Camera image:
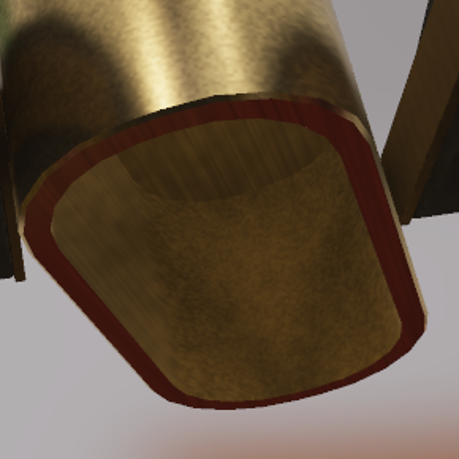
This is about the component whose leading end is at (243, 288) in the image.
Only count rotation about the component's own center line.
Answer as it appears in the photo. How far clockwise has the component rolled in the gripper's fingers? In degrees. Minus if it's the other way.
-19
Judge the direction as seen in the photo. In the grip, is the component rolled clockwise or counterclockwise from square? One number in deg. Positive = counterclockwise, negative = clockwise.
19
